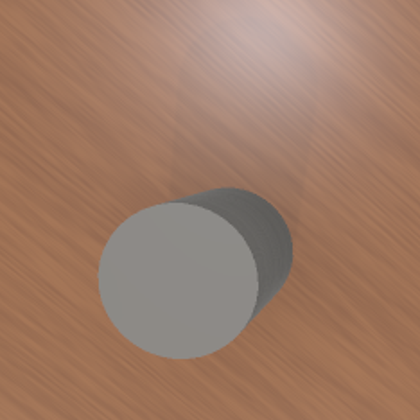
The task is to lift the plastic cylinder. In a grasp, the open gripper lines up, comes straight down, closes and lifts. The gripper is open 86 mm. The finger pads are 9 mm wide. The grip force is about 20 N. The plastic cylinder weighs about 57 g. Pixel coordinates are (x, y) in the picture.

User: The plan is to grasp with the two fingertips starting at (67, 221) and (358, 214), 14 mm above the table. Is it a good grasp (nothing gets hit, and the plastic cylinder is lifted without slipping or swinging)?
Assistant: Yes.
